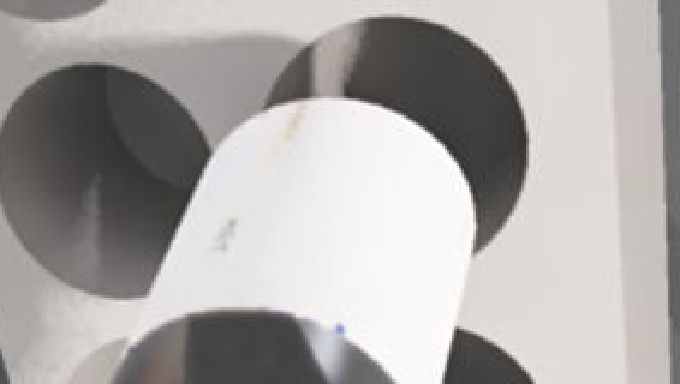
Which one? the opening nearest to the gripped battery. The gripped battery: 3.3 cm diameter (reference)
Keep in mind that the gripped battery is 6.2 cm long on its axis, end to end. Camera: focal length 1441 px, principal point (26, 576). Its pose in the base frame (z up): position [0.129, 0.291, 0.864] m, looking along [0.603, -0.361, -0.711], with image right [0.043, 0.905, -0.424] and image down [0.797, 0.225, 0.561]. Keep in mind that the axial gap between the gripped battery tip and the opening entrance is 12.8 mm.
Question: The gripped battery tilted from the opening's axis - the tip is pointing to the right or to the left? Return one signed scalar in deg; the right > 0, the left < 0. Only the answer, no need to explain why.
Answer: -5.7

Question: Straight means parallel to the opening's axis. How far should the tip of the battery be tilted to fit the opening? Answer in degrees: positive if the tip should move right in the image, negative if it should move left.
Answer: +5.7°

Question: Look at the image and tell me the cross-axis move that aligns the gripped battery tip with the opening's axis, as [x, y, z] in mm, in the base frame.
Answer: [-4.1, 3.1, 0.0]

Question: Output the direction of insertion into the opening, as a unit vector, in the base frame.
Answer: [0.00, 0.00, -1.00]

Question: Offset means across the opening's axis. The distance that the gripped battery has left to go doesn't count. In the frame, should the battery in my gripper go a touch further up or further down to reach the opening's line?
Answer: up

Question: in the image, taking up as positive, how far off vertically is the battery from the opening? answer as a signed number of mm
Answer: -4 mm

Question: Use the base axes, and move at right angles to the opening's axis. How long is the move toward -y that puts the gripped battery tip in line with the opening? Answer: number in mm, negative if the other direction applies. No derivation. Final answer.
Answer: -3

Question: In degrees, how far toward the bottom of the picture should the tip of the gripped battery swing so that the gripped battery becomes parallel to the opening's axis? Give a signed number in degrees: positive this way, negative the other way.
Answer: 10.8

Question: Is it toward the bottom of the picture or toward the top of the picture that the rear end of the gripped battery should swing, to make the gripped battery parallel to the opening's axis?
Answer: up

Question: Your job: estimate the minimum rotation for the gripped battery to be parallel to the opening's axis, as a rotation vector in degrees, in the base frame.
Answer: [5, -11, 0]

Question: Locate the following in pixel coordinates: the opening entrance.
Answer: (388, 155)

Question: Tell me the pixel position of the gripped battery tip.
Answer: (332, 222)

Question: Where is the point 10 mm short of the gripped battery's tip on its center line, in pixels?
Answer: (315, 271)

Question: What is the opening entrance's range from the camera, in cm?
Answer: 19.2 cm

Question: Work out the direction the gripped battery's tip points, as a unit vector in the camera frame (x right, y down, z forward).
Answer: [0.32, -0.72, 0.61]

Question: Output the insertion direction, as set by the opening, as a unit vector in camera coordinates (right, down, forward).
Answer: [0.42, -0.56, 0.71]

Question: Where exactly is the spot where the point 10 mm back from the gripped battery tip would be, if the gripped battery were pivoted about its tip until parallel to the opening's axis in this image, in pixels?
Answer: (308, 255)

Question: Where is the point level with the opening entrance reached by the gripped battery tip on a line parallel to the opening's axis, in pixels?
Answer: (359, 183)
